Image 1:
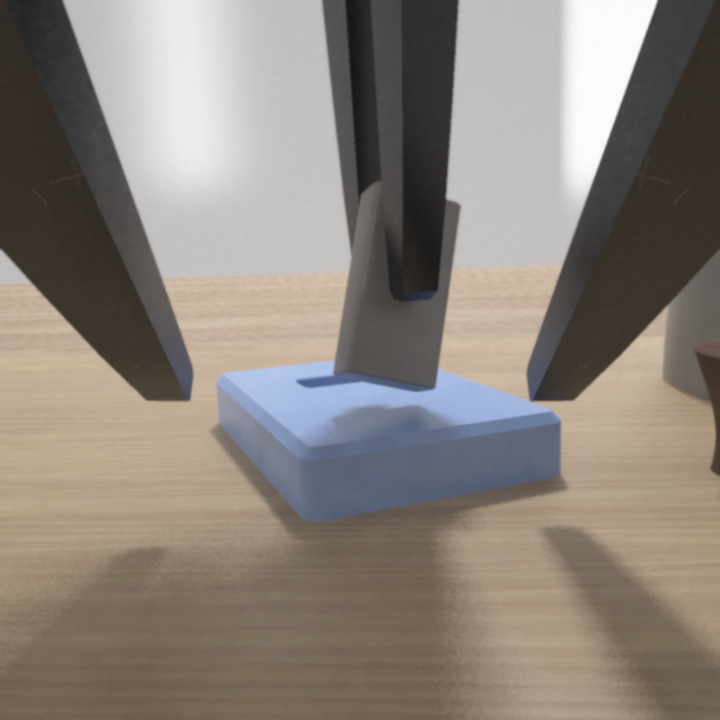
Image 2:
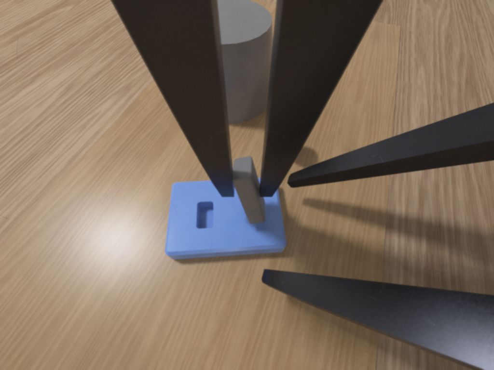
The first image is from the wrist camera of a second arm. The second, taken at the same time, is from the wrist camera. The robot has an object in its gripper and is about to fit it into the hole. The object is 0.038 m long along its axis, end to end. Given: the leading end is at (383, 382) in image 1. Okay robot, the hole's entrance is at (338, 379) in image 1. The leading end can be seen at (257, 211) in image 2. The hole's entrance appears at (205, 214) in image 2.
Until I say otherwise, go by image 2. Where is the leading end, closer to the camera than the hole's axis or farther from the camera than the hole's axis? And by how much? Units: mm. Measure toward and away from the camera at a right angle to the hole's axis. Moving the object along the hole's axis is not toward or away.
6 mm closer

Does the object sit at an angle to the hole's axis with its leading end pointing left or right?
Right

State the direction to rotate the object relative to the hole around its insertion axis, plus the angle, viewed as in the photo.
counterclockwise, 4°

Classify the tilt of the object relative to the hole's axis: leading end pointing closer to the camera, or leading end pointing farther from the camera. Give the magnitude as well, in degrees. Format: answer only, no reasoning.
19 degrees closer

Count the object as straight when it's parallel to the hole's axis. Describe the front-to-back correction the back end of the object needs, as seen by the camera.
Leaning toward the camera

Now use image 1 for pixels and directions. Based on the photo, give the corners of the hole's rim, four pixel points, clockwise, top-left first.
(293, 379), (366, 371), (384, 378), (307, 388)

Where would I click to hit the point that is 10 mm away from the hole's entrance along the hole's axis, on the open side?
(336, 337)

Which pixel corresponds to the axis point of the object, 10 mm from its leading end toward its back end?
(391, 332)

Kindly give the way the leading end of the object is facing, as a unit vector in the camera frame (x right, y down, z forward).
[-0.15, 0.98, -0.15]

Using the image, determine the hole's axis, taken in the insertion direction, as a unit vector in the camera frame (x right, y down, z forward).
[0.04, 0.98, 0.18]

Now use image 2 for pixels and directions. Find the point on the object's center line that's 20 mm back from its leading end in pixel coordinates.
(249, 190)

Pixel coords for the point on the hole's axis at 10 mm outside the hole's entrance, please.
(202, 208)

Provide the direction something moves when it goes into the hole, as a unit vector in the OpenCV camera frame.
[-0.01, 0.50, 0.86]

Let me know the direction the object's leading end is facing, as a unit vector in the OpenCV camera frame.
[0.25, 0.71, 0.66]

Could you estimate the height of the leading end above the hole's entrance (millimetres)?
6

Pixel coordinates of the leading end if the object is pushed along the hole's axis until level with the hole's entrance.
(256, 215)

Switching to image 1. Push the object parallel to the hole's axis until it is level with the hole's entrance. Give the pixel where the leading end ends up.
(384, 412)
